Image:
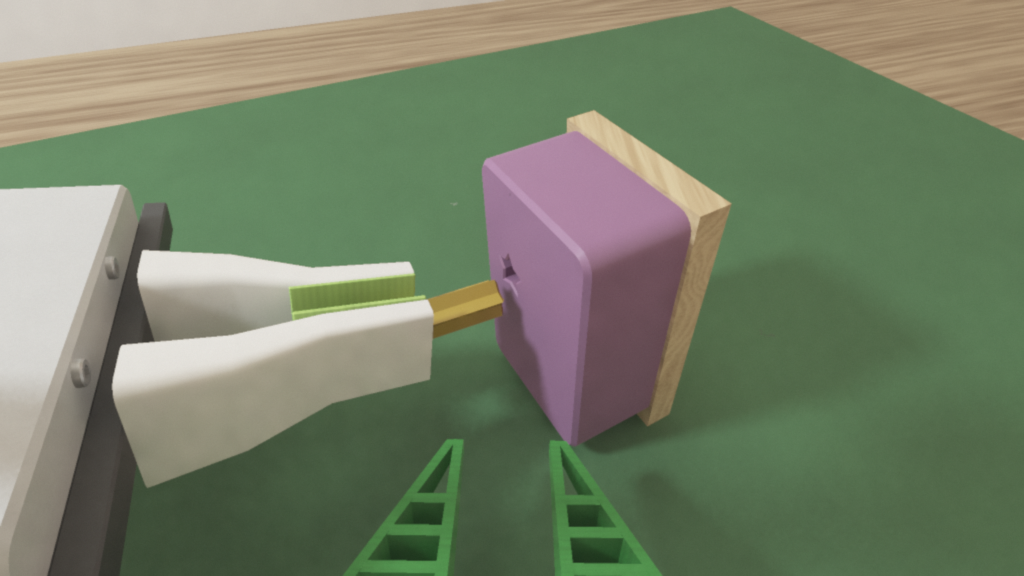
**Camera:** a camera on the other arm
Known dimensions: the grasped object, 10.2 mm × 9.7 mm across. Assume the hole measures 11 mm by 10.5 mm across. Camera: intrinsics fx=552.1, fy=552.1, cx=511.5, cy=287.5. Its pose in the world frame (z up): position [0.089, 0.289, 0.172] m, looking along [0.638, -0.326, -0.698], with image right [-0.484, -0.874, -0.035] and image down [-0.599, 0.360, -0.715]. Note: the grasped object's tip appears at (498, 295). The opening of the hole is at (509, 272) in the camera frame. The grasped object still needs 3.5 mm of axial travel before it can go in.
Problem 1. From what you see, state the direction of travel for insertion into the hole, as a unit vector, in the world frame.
[0.00, -1.00, 0.00]

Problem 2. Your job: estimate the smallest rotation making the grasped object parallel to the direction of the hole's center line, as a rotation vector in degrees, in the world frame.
[0, 0, 6]

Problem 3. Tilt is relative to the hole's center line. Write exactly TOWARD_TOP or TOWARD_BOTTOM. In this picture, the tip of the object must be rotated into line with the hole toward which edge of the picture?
TOWARD_TOP

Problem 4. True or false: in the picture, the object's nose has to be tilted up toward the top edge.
True

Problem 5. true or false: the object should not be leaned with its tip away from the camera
false

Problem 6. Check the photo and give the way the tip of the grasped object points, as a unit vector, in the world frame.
[-0.10, -0.99, 0.00]

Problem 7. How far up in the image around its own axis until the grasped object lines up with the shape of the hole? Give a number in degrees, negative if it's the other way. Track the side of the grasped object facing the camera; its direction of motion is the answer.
-7

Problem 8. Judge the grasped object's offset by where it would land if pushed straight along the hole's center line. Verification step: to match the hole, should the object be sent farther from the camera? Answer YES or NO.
NO

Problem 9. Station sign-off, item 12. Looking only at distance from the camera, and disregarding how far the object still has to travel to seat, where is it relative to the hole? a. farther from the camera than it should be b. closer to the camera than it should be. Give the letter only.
a

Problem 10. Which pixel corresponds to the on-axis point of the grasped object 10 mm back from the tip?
(462, 306)

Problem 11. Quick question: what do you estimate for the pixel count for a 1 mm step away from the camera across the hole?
1.3

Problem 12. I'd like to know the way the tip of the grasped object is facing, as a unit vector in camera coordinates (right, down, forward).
[0.92, -0.29, 0.26]

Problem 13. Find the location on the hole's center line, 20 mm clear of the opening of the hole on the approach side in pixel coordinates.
(436, 302)

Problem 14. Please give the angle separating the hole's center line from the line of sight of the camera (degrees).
71°

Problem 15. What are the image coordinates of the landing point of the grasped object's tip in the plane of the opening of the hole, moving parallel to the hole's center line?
(510, 290)

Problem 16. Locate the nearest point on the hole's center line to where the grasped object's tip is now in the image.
(497, 277)
